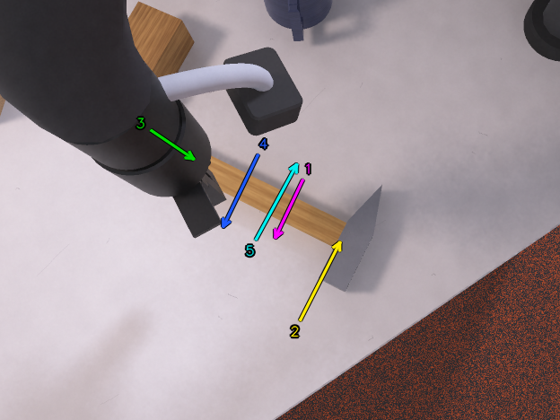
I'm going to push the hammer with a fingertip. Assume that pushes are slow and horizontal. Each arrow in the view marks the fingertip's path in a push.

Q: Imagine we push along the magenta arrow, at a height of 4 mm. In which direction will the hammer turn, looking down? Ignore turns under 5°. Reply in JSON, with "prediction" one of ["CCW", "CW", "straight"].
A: {"prediction": "CCW"}
